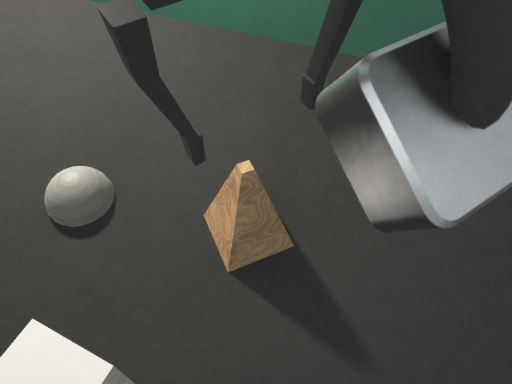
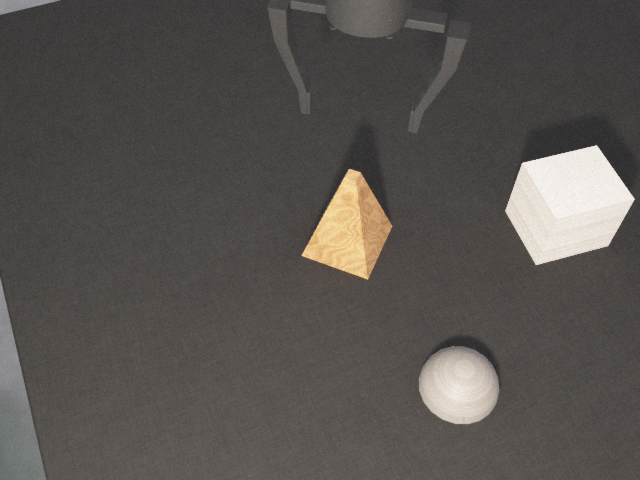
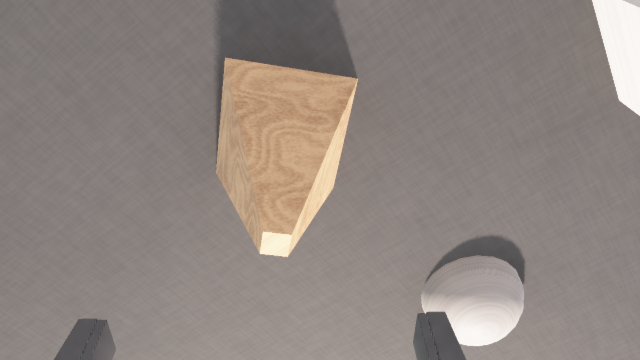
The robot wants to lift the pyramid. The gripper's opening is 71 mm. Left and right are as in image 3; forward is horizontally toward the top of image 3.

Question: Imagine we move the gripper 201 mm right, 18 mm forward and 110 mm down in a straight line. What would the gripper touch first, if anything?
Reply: The plastic block
